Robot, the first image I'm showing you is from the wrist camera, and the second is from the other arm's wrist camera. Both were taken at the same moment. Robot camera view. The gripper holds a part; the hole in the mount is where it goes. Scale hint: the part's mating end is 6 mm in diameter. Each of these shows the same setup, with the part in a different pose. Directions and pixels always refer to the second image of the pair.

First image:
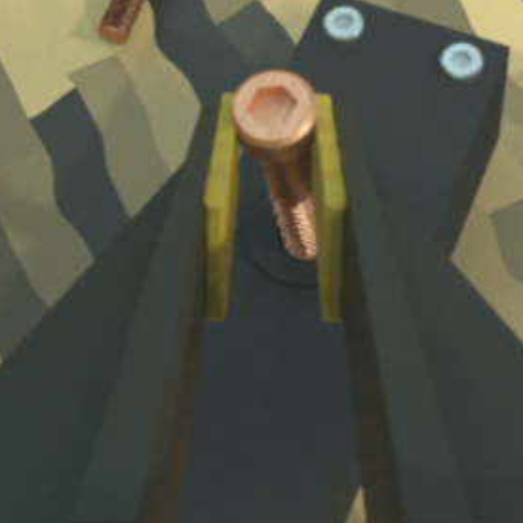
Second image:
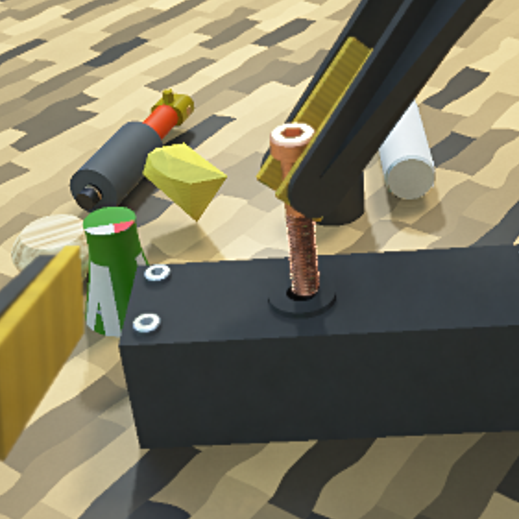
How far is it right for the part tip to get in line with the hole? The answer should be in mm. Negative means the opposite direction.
-1

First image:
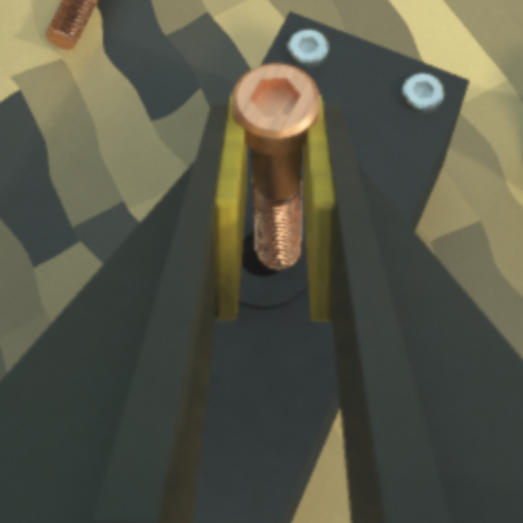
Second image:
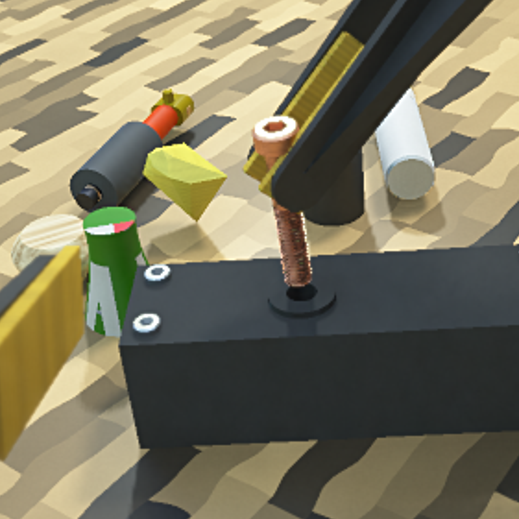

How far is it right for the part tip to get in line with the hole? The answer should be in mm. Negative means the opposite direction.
0

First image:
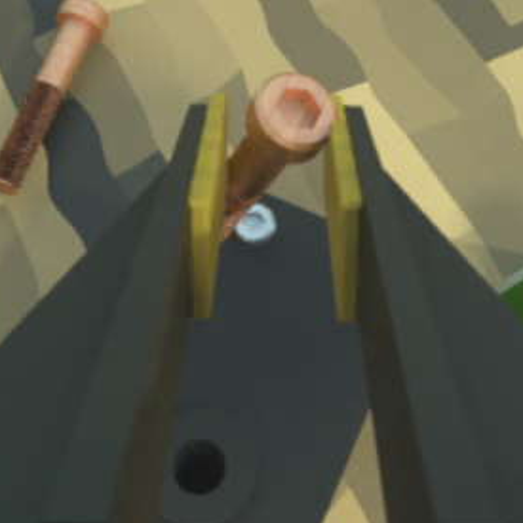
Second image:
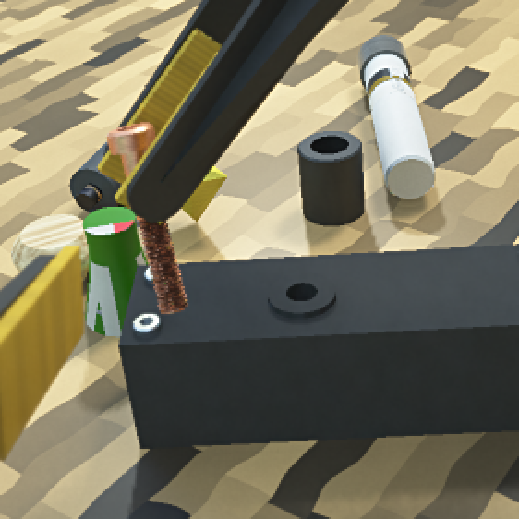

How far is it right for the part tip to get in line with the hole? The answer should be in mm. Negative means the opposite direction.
27

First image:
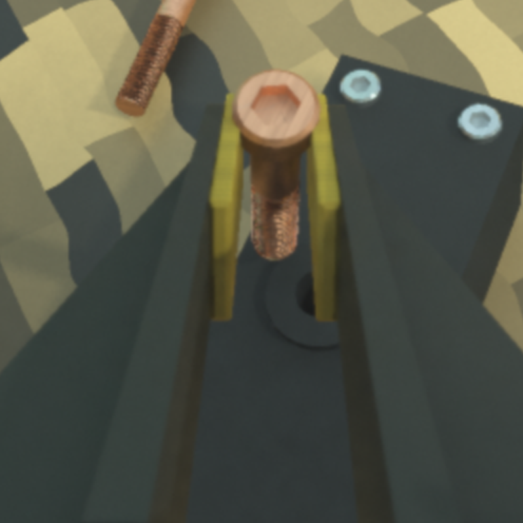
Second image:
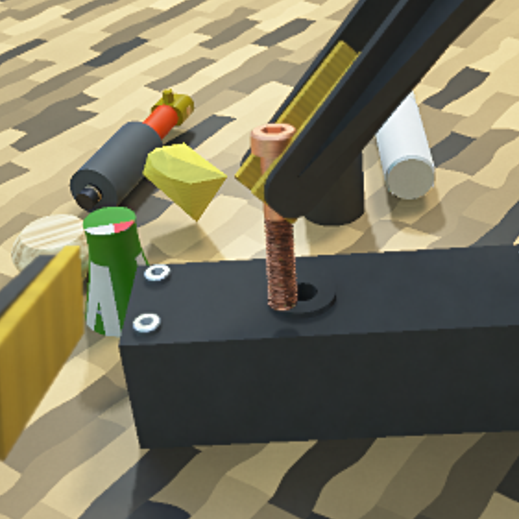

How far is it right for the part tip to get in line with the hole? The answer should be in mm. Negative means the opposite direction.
4

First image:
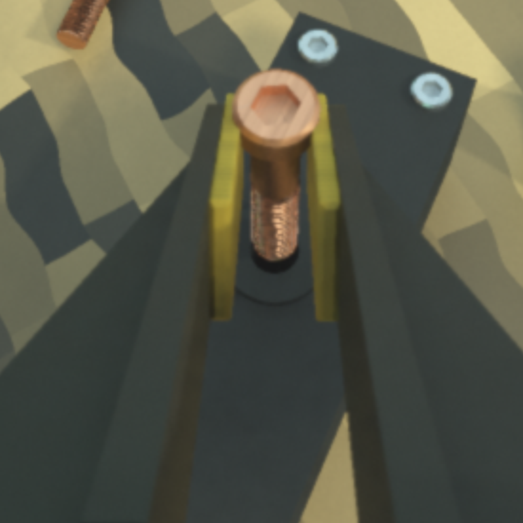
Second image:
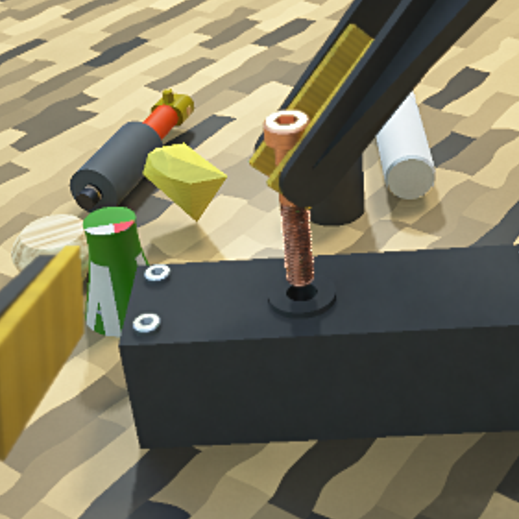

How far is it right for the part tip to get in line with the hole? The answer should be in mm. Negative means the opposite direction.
0

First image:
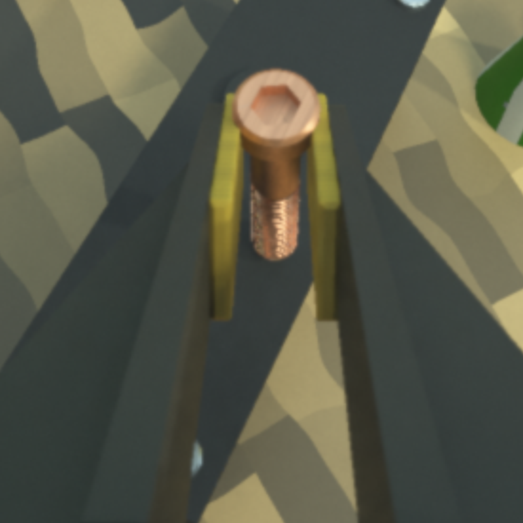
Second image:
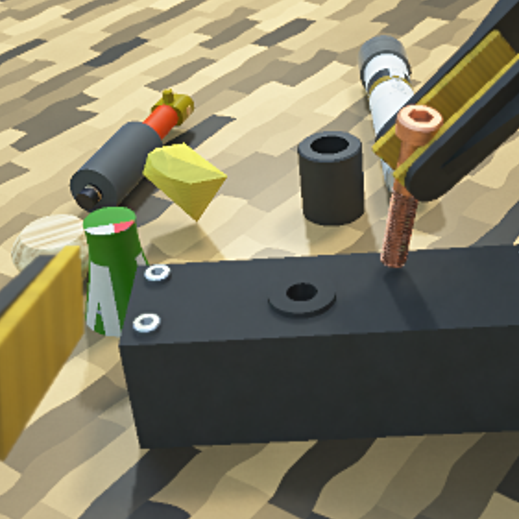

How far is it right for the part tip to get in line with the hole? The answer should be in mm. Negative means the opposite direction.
-20
